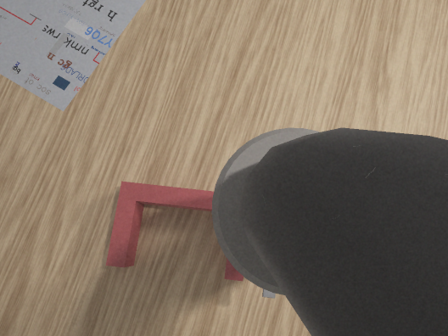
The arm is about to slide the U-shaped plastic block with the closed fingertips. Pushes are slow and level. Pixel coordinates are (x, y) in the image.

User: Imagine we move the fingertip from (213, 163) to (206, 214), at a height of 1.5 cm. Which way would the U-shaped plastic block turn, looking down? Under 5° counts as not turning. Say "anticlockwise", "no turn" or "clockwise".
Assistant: clockwise
